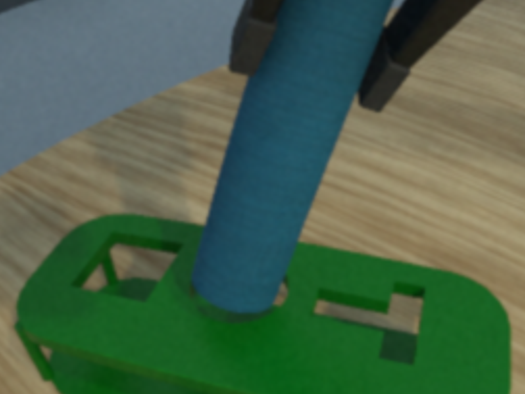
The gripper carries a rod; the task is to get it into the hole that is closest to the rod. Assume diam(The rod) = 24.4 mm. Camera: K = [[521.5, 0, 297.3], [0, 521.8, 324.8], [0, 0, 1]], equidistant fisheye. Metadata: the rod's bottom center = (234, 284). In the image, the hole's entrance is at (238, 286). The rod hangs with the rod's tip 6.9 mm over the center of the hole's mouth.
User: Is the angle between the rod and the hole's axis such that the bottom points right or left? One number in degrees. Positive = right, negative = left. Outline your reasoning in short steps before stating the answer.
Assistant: Bottom at (234, 284)
50 mm back along its center line: (290, 115)
If it were straight, that would be at (220, 118)
The difference has a component of 72.7 px right
At about 4.46 px/mm, that's 72.7 / 4.46 = 16.3 mm
Its back end leans asin(16.3 / 50) = 19° that way, so its bottom points left
=> -19

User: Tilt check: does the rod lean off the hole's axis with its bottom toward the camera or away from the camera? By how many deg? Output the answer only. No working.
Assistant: toward, 7 degrees

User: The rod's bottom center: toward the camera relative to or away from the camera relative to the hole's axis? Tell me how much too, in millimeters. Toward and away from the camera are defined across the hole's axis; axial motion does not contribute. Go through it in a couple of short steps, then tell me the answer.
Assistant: Bottom at (234, 284), hole at (238, 286)
Gap along the axis ≈ 6.9 mm
Pushed straight in, it lands at (236, 301)
Its miss has a component of 15.3 px toward the camera
Scale that way ≈ 2.4 px/mm
Offset = 15.3 / 2.4 = 6.4 mm
=> toward, 6.4 mm
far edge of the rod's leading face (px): (230, 259)
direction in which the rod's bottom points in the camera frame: [-0.32, 0.74, 0.59]
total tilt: 20 degrees
